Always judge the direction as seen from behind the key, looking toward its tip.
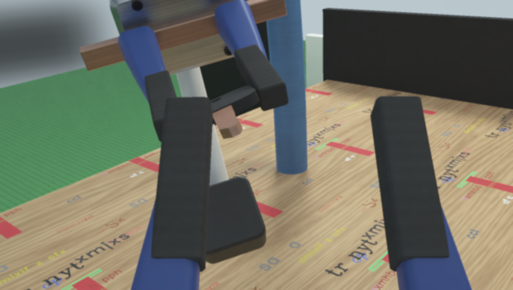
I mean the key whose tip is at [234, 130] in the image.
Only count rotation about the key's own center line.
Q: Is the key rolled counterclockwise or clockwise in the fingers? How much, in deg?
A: clockwise, 8°
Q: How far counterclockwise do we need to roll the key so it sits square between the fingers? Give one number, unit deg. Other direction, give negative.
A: 8
